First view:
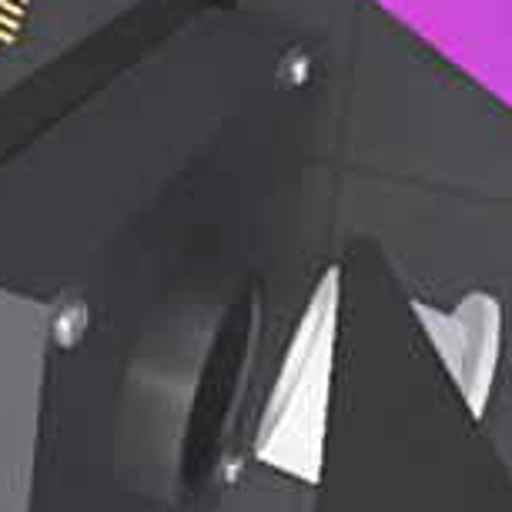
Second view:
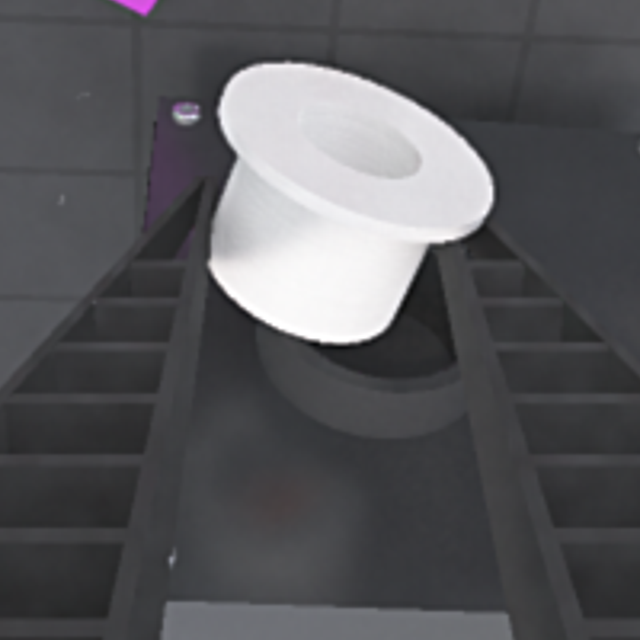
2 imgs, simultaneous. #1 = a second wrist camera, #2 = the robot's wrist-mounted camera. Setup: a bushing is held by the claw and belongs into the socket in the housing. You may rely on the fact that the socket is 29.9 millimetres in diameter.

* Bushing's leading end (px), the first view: (295, 359)
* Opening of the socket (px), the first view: (224, 386)
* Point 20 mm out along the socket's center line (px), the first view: (347, 426)
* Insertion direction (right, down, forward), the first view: [-0.94, -0.24, 0.23]
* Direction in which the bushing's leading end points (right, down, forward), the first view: [-0.91, -0.41, 0.00]
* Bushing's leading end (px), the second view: (301, 271)
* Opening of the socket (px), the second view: (382, 296)
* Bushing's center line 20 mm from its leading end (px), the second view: (353, 156)
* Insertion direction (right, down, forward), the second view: [-0.12, 0.81, 0.57]
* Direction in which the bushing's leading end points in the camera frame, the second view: [-0.35, 0.85, 0.40]
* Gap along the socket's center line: 11.8 mm
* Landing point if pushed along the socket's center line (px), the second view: (291, 329)
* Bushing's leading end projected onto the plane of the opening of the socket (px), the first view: (219, 334)

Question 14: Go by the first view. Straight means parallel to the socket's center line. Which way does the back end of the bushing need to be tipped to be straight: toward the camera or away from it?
The back end needs to be tipped toward the camera.

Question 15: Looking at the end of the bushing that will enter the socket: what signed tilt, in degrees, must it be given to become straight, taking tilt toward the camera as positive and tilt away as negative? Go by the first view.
-16°

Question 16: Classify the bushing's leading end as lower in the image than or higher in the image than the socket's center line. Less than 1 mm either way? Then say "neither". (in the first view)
Higher

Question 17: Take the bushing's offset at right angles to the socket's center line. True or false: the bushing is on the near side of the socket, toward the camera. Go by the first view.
True

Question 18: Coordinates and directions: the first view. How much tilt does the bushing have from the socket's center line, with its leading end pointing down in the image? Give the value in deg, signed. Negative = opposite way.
-6

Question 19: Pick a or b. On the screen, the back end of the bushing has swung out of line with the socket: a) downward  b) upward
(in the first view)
a
